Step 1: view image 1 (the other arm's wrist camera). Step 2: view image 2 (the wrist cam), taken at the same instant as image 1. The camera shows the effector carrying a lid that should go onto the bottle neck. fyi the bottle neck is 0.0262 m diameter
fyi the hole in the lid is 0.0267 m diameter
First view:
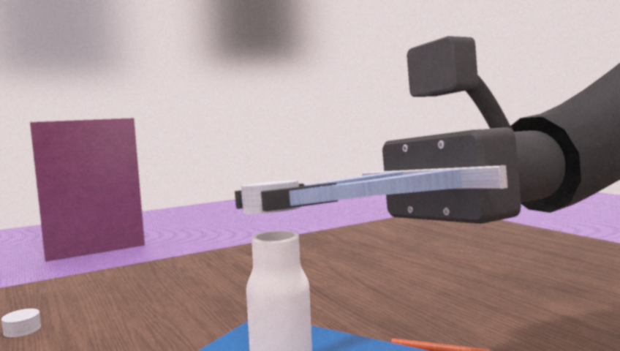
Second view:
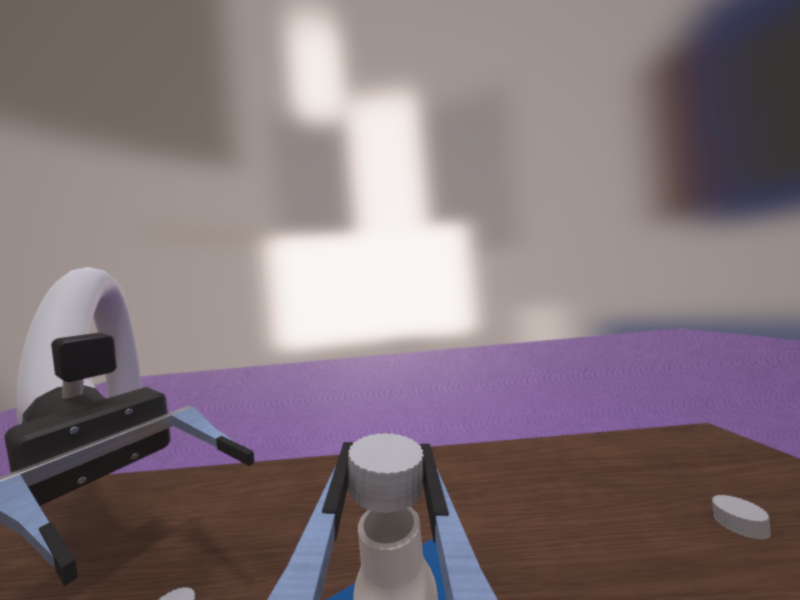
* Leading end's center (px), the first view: (272,210)
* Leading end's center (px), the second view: (385,485)
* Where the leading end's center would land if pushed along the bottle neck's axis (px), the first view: (273,236)
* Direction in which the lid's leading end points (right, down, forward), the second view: [-0.02, 1.00, 0.01]
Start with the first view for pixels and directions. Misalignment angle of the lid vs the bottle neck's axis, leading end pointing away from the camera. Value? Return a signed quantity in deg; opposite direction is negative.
-6
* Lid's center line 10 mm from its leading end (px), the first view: (270,191)
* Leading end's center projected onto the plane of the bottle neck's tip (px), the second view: (388,520)
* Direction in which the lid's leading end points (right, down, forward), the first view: [0.09, 1.00, 0.03]
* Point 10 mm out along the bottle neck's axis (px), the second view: (386,498)
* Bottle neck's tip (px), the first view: (275,236)
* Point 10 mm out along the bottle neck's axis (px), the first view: (274,218)
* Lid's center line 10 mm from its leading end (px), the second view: (385,462)
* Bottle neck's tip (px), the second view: (388,522)
